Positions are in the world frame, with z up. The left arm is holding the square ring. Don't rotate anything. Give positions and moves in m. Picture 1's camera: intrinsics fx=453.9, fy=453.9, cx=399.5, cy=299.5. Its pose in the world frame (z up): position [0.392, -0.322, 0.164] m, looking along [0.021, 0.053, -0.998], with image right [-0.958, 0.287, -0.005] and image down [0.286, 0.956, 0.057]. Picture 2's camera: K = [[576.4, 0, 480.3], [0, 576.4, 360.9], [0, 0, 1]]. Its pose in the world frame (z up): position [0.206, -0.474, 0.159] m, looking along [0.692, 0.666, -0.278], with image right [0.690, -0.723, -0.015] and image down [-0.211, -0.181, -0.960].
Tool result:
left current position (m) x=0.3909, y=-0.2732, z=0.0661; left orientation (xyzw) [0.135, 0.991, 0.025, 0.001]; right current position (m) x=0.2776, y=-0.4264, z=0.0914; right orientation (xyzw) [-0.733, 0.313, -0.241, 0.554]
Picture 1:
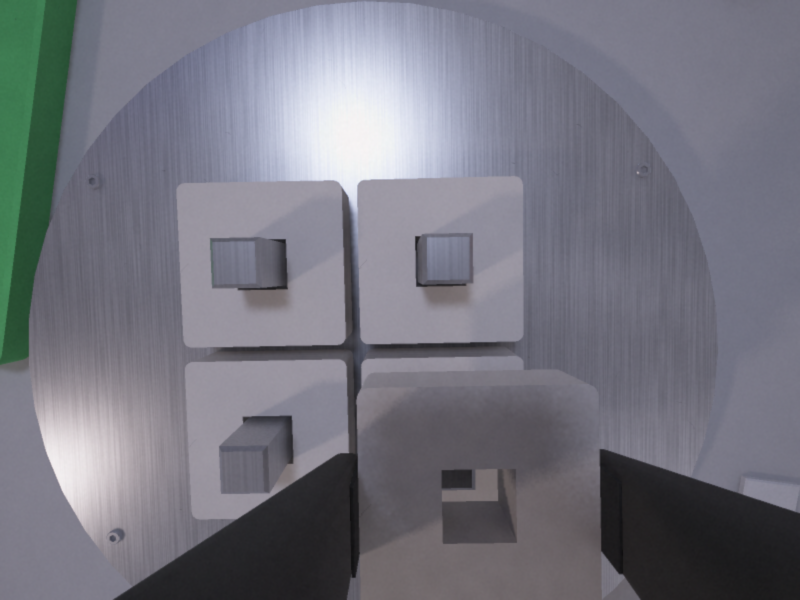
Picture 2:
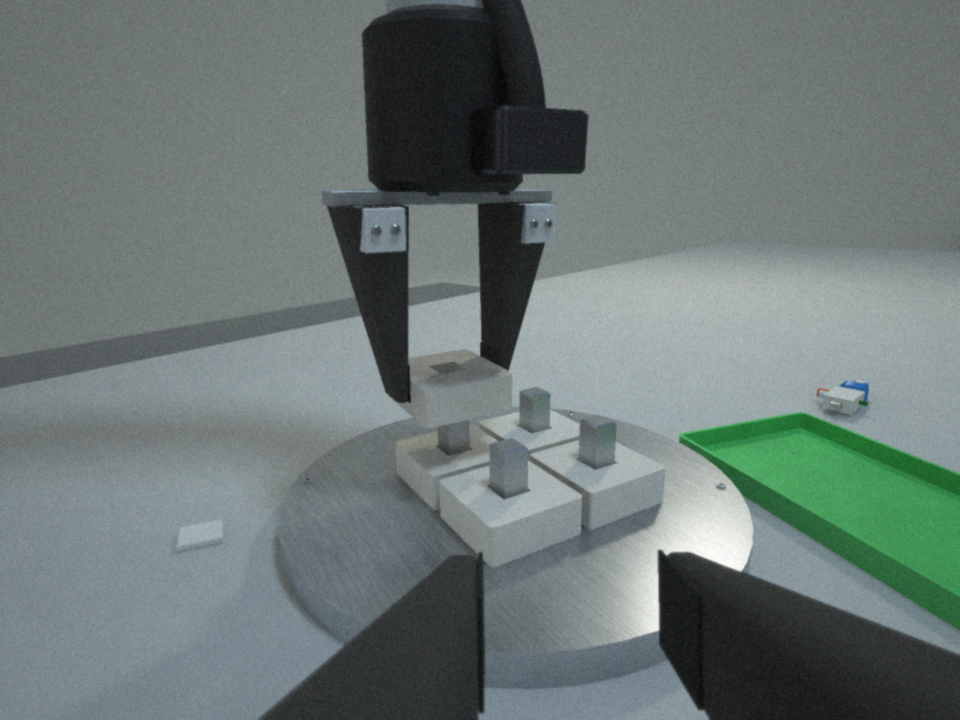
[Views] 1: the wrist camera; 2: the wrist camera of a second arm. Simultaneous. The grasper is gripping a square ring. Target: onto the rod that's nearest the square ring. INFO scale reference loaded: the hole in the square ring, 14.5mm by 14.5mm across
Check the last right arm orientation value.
[-0.733, 0.313, -0.241, 0.554]
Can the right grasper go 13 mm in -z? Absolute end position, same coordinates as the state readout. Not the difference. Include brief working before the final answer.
Now at x=0.2776, y=-0.4264, z=0.0914
Move by x=0.0000, y=0.0000, z=-0.0130
x: 0.2776 + 0.0000 = 0.2776
y: -0.4264 + 0.0000 = -0.4264
z: 0.0914 - 0.0130 = 0.0784
Final answer: x=0.2776, y=-0.4264, z=0.0784
